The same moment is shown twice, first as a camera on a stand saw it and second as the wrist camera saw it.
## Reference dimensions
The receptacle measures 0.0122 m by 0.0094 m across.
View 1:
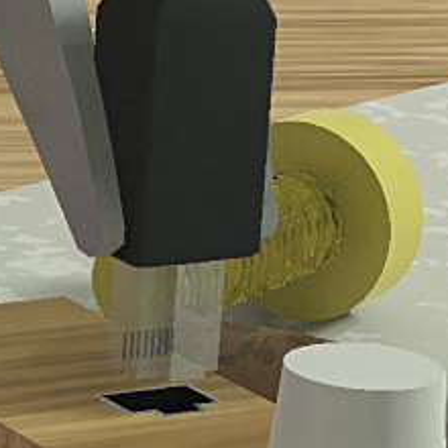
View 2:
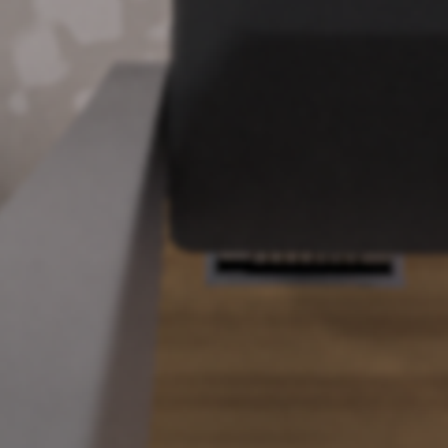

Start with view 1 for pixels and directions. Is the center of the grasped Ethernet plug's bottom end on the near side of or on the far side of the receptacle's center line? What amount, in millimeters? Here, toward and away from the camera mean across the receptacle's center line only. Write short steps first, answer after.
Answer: View 1: lower end at [162, 369], receptacle at [159, 399]
View 2: lower end at [305, 211], receptacle at [304, 224]
Let g be the gap along the axis, d the offset away from view 1's camera, and s the offset to the right in view 1
s ≈ 0.2 mm
In view 1 it looks 3.6 mm out along the axis: 0.96 g + 0.3 d = 3.6
In view 2 it looks 0.9 mm out along the axis: 0.24 g - 0.93 d + 0.29 s = 0.9
Solving: g = 3.7 mm, d = 0.1 mm
Answer: far side, 0.1 mm

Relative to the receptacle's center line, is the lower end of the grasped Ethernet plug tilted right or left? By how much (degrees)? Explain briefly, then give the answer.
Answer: Lower end at [162, 369]
30 mm back along its center line: [178, 128]
If it were straight, that would be at [178, 128]
The difference has a component of 0.3 px right
At about 8.39 px/mm, that's 0.3 / 8.39 = 0.0 mm
Its upper end leans asin(0.0 / 30) = 0° that way
Answer: 0 deg

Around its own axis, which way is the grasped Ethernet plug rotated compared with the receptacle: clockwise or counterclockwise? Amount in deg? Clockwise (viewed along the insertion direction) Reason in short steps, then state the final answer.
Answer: Across its lower end, its midline runs from [121, 374] to [202, 364]
Matched to the receptacle, that would run from [121, 374] to [202, 364]
So it's rolled about 0°
Answer: 0 deg

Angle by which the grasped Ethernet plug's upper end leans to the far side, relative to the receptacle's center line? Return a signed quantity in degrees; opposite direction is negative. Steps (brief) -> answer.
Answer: If it were straight, the grasped Ethernet plug would be seen about 73° from end-on
It's seen about 73° from end-on
Its upper end leans 73 - 73 = 0°
Answer: 0
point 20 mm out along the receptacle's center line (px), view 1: [169, 240]
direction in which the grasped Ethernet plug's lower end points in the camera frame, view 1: [-0.07, 0.97, 0.25]
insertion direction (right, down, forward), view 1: [-0.06, 0.97, 0.25]
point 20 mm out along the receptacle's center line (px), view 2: [326, 146]
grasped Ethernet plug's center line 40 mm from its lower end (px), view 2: [359, 15]
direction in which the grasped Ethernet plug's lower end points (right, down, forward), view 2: [-0.05, 0.34, 0.94]
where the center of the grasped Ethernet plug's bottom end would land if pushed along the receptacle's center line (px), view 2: [301, 224]
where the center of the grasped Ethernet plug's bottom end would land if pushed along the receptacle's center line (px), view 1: [160, 398]
